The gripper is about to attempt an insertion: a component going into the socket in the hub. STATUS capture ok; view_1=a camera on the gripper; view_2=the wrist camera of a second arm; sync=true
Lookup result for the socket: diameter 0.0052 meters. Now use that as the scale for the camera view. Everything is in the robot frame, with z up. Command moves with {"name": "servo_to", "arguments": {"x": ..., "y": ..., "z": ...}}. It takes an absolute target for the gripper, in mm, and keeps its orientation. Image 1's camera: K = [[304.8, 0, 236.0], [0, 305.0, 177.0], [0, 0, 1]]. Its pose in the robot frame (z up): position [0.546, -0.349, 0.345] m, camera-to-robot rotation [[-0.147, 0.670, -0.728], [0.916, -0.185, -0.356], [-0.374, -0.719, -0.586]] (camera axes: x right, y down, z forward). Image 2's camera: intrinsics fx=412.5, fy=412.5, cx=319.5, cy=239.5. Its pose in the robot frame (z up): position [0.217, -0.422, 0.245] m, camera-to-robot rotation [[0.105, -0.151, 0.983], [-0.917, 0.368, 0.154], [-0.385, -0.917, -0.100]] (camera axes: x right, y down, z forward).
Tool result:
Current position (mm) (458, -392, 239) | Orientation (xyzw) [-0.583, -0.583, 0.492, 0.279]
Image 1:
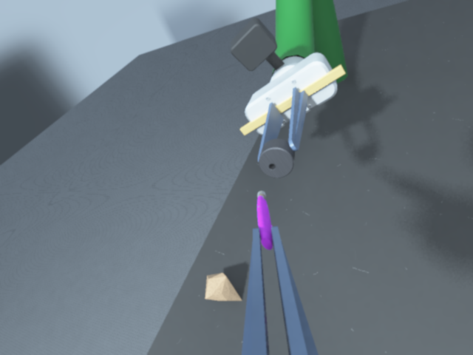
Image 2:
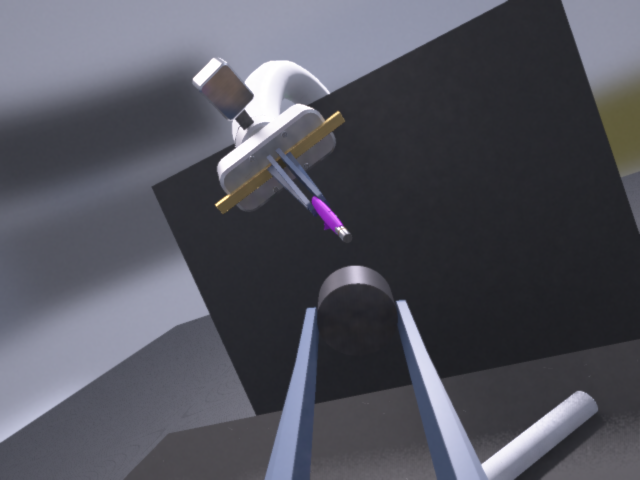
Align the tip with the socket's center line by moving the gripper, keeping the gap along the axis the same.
{"name": "servo_to", "arguments": {"x": 460, "y": -394, "z": 230}}

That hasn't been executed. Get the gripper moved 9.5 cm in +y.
{"name": "servo_to", "arguments": {"x": 458, "y": -297, "z": 239}}
